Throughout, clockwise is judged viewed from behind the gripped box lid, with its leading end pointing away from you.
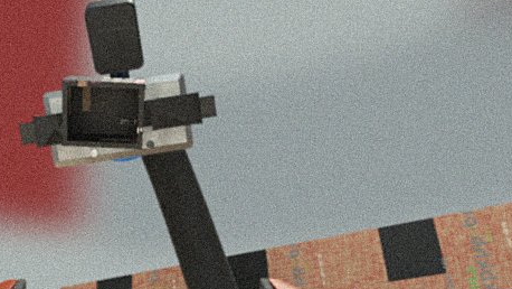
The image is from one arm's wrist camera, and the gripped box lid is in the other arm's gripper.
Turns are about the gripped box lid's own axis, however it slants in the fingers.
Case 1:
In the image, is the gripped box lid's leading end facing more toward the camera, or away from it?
toward

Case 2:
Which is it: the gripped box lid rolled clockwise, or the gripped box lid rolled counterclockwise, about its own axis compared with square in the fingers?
counterclockwise
